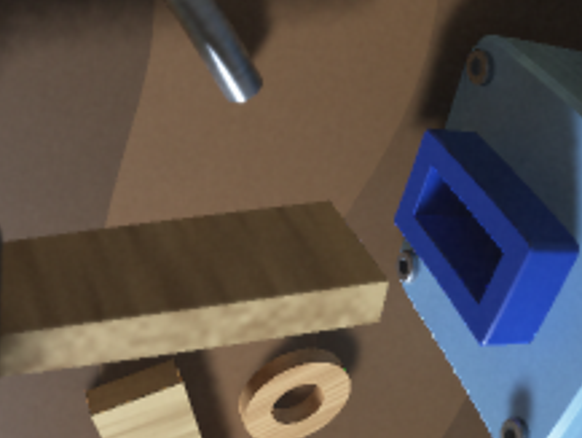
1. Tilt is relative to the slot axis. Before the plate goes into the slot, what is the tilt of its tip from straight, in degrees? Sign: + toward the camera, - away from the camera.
+6°
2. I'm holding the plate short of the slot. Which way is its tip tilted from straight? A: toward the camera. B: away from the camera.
A
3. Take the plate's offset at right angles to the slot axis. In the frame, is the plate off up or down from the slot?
down
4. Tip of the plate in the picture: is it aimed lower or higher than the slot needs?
higher
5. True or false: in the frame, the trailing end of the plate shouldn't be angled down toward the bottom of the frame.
True
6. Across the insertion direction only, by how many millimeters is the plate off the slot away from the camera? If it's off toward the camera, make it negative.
-4.1 mm
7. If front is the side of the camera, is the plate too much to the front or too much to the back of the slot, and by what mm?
Too much to the front, 4.1 mm.
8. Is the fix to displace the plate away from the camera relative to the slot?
Yes
